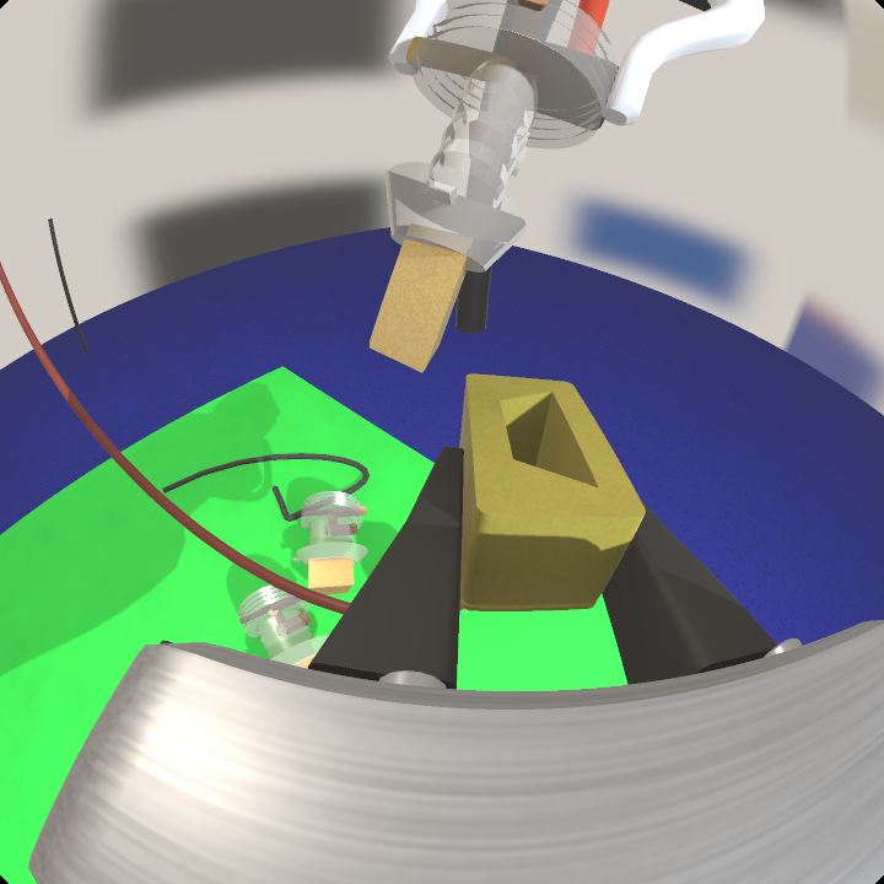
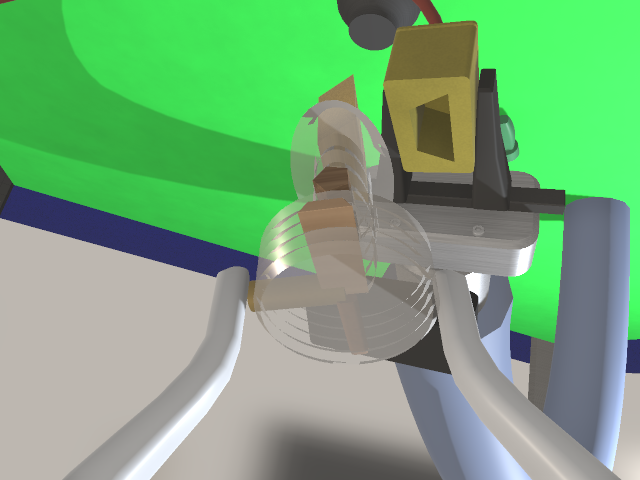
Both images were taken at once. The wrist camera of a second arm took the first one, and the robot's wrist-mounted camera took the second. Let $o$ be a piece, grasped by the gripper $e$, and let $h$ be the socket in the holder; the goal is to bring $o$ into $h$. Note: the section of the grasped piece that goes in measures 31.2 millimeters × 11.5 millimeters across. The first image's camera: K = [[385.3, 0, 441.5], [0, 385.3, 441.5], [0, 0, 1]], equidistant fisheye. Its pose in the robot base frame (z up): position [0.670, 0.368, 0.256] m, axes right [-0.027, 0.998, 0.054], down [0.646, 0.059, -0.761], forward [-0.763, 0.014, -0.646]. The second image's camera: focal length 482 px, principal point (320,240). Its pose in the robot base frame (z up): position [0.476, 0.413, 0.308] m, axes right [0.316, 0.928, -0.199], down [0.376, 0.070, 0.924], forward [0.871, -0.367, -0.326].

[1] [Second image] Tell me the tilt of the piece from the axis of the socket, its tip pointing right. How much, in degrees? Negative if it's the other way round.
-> -11.9
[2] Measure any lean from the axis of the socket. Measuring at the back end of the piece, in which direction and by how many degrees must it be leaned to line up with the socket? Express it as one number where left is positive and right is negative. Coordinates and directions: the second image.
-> +11.9°
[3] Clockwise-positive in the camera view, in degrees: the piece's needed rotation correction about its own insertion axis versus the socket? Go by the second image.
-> -4.8°
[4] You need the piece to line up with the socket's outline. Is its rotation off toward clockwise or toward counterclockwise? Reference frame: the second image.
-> It's off toward clockwise.
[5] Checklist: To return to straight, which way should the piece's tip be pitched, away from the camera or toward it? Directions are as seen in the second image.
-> The tip should be pitched 15.8° toward the camera.
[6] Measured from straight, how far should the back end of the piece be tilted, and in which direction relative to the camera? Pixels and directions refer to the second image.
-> 15.8°, away from the camera
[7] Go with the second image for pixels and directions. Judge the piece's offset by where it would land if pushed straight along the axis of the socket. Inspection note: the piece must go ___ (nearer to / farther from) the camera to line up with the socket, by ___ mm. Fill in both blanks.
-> Farther from, 6.0 mm
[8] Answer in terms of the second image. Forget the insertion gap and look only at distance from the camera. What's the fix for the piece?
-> Move it away from the camera.
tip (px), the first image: (405,350)
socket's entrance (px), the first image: (539,428)
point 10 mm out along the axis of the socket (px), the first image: (549,378)
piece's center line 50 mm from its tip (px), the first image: (488,131)
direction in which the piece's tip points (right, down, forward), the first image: [-0.34, 0.87, 0.36]
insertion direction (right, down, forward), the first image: [-0.06, 0.83, 0.55]
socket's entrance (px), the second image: (432,131)
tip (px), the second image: (341,118)
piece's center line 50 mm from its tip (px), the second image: (344,233)
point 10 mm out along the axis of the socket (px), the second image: (427,154)
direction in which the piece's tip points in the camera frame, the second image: [0.02, -0.75, 0.66]
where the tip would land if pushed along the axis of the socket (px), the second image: (346,101)
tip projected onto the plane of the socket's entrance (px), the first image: (404,384)
